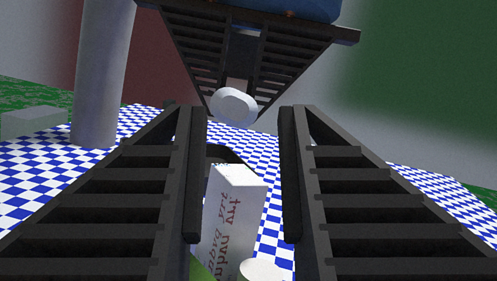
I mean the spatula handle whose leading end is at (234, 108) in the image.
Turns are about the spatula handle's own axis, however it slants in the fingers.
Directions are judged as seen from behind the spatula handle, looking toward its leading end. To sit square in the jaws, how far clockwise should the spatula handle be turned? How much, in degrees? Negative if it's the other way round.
15
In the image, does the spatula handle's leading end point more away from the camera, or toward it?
toward
